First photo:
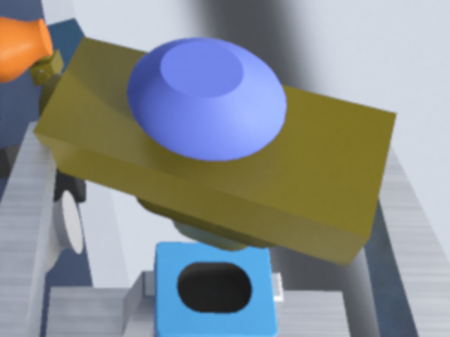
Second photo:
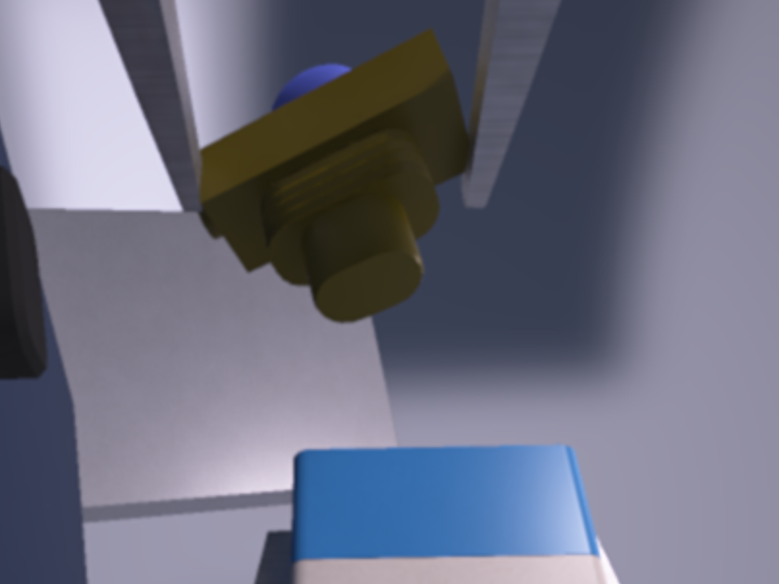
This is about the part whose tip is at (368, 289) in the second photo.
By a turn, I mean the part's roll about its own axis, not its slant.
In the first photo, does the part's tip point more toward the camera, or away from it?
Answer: away

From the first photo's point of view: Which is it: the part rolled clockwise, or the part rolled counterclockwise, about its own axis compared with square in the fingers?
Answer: clockwise

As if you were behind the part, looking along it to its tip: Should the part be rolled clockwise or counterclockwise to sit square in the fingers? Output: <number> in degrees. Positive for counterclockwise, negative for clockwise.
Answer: +21
